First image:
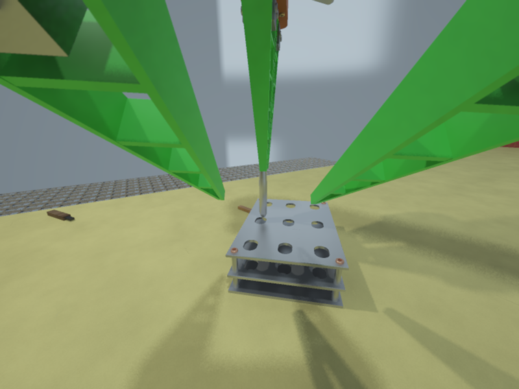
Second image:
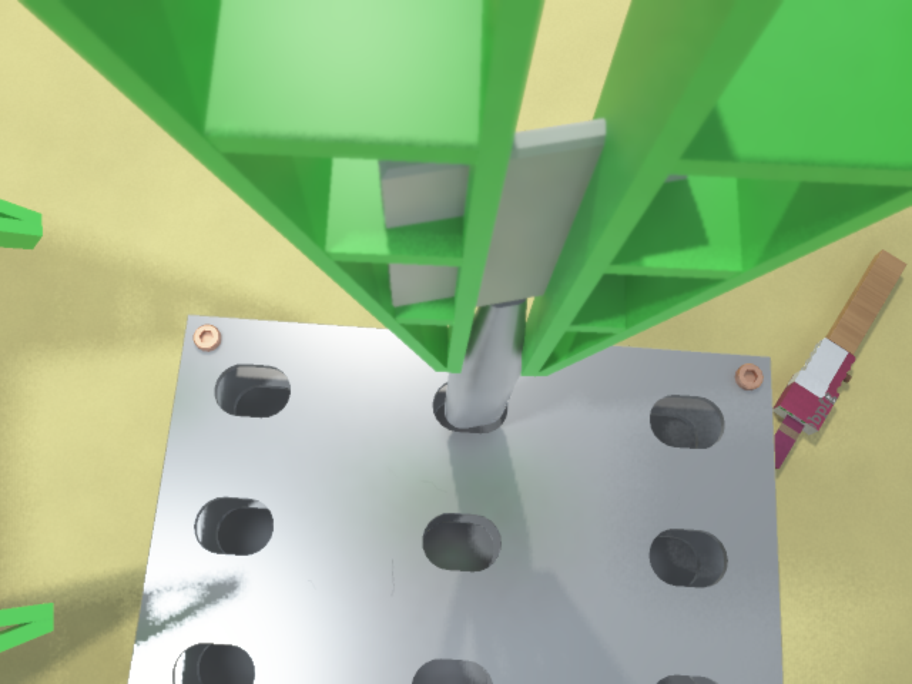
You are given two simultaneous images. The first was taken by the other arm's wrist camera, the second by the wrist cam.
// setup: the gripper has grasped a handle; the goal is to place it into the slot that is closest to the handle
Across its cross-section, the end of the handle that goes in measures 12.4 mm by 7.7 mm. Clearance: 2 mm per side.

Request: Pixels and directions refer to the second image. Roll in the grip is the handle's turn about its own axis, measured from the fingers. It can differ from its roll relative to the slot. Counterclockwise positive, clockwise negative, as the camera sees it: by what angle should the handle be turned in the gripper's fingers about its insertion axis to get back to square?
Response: -13°
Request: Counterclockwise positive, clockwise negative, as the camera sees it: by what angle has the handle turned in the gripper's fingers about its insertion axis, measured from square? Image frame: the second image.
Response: 13°
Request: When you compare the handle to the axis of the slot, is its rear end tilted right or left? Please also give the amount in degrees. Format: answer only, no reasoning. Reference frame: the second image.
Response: right, 1°
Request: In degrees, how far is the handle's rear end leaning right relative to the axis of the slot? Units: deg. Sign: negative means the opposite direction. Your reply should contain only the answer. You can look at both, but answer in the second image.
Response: 1
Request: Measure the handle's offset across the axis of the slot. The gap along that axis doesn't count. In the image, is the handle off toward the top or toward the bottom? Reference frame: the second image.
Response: Bottom
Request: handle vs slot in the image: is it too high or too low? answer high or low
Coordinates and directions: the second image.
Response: low
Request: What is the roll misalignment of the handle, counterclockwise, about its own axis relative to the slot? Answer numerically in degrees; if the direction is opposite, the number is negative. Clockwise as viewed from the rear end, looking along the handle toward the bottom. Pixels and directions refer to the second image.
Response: 15
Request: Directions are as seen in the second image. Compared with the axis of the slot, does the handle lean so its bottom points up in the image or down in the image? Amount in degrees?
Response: 0°
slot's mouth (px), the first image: [260, 220]
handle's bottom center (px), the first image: [263, 215]
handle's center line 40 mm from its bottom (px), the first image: [263, 178]
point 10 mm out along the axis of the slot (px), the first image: [260, 211]
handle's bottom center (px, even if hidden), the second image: [473, 412]
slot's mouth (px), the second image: [470, 406]
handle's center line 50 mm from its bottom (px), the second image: [492, 344]
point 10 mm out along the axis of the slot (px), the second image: [472, 395]
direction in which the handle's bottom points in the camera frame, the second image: [-0.04, 0.29, 0.96]
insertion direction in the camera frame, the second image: [-0.03, 0.29, 0.96]
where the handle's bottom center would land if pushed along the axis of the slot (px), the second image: [471, 417]
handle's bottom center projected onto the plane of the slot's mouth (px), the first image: [263, 220]
